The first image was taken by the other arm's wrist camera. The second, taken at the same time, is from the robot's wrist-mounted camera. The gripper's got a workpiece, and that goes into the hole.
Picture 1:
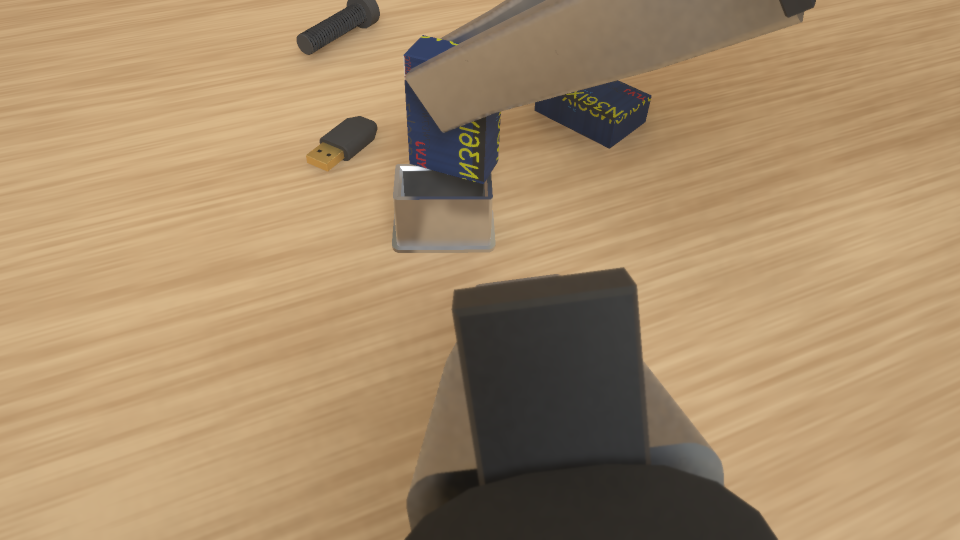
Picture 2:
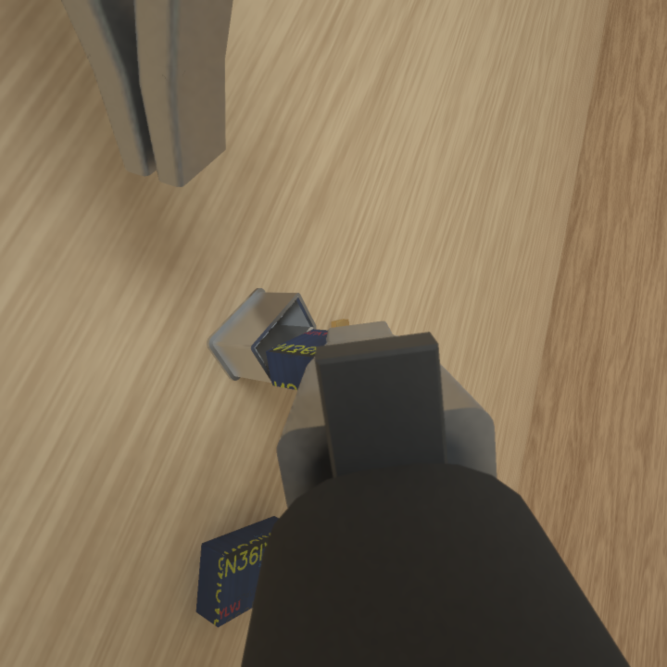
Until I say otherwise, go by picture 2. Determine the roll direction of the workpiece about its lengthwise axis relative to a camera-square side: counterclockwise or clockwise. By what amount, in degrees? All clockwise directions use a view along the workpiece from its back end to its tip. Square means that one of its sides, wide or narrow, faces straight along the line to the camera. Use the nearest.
Counterclockwise, 25°
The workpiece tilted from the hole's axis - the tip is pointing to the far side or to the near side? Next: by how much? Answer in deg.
0°
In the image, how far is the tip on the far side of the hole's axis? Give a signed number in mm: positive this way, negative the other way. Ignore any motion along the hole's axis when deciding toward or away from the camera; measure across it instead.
2.4
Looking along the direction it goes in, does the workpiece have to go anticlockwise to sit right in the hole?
Yes
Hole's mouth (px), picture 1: (443, 181)
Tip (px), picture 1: (454, 163)
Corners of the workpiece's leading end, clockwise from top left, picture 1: (426, 144), (496, 162), (482, 184), (411, 164)
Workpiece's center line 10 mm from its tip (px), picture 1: (453, 142)
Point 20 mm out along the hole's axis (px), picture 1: (442, 138)
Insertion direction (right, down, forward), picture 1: [-0.03, 0.69, 0.72]
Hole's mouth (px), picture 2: (286, 336)
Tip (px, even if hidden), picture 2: (292, 355)
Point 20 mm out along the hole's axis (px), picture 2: (321, 340)
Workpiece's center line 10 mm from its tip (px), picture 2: (310, 358)
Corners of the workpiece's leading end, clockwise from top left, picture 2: (265, 351), (311, 330), (316, 359), (271, 384)
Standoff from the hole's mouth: 2.9 mm
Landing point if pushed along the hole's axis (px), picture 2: (287, 355)
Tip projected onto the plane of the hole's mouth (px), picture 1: (454, 169)
